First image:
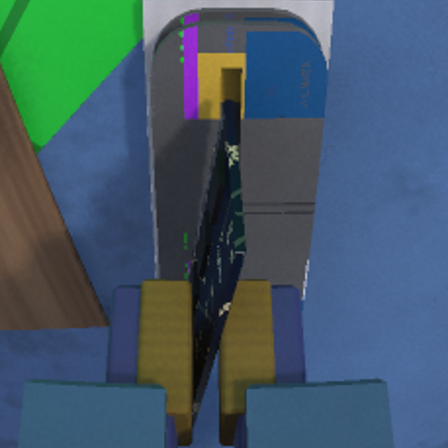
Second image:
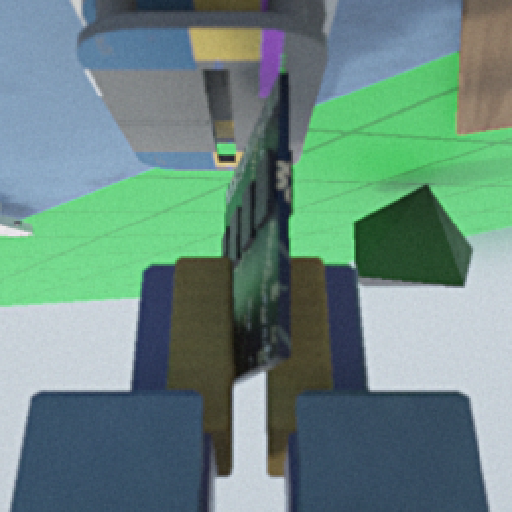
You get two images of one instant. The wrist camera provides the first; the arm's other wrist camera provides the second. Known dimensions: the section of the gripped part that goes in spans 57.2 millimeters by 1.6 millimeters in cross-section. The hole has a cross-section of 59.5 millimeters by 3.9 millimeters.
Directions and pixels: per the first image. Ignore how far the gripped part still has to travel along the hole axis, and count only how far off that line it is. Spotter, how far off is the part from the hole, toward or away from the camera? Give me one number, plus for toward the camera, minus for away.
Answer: -1.0 mm

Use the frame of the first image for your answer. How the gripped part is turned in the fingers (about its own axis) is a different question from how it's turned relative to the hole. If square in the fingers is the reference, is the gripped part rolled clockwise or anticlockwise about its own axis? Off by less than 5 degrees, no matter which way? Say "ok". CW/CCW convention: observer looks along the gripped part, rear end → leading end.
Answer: Clockwise

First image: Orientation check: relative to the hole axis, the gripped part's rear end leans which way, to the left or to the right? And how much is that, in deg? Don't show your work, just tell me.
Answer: 1 degree right

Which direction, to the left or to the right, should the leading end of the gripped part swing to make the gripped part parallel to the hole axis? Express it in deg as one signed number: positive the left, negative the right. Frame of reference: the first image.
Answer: -1

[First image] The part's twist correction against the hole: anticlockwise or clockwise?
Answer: The twist correction is anticlockwise.

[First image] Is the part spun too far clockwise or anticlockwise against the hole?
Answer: clockwise

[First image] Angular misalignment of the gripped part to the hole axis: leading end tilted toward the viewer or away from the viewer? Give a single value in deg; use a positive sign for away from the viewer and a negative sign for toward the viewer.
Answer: -6

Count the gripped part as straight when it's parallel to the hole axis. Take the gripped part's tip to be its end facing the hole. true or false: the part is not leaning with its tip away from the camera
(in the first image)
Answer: true

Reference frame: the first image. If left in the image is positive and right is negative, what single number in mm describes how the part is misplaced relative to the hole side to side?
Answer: +4.9 mm

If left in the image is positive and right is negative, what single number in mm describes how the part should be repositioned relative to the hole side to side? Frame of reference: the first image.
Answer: -4.9 mm

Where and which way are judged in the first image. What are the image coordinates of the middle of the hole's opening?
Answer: [228, 200]

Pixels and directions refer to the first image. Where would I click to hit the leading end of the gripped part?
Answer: [204, 214]

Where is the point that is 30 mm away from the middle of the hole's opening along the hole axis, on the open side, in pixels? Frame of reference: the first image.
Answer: [233, 308]

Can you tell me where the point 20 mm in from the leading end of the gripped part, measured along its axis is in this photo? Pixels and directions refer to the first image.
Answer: [206, 293]

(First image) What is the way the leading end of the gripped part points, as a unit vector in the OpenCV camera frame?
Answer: [-0.02, -0.54, 0.84]

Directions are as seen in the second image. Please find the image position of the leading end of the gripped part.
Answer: [251, 142]

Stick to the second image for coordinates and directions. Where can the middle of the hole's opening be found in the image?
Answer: [222, 125]

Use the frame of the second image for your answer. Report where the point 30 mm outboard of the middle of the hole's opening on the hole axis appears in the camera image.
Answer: [220, 316]

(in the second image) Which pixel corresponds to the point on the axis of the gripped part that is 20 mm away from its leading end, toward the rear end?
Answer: [249, 266]

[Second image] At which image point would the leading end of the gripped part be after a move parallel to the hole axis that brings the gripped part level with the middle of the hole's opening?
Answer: [251, 124]

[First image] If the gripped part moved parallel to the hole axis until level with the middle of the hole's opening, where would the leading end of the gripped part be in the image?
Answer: [204, 204]

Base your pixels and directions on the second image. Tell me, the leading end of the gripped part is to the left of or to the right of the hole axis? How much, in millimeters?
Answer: 4.9 mm right

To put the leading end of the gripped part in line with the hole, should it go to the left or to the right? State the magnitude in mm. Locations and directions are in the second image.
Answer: 4.9 mm left
